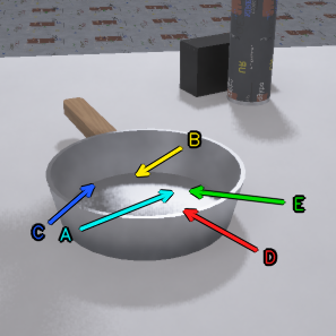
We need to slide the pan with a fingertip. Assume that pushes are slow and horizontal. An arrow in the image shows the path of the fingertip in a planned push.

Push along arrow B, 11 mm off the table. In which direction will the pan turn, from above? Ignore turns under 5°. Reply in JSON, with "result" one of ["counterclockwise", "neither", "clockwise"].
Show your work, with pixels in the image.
The push goes from (180, 148) to (137, 174).
In the image, it goes mostly left.
The center of mass is at (143, 194).
The push's line passes above the center of mass.
Pushing left, above the center of mass, turns it counterclockwise.
Answer: {"result": "counterclockwise"}
